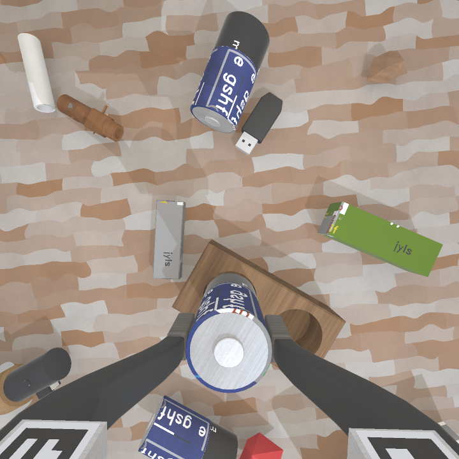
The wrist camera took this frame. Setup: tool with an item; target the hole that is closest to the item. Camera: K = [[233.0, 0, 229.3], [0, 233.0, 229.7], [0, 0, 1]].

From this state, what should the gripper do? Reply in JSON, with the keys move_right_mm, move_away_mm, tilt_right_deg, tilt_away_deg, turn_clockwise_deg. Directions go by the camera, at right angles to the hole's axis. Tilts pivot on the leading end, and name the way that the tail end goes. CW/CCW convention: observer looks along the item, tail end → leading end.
{"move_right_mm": -0.3, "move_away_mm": -0.4, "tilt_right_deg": 0, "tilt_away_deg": 0, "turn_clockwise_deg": 0}

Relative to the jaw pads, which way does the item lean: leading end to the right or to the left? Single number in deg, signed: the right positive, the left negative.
0.0

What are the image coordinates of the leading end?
(230, 298)

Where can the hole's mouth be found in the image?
(229, 297)

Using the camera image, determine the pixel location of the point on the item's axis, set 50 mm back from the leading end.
(229, 337)

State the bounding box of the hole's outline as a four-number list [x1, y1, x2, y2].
[202, 271, 256, 324]

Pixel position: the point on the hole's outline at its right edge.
(256, 298)

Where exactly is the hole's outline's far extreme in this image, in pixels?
(229, 324)

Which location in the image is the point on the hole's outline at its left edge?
(202, 297)

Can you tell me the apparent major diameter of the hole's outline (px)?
54 px

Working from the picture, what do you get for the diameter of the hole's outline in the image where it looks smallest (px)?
53 px

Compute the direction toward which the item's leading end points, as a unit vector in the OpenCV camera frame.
[0.01, -0.03, 1.00]

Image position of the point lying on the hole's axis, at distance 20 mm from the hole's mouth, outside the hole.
(229, 309)

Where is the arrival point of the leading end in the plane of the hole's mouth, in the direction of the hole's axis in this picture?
(230, 298)
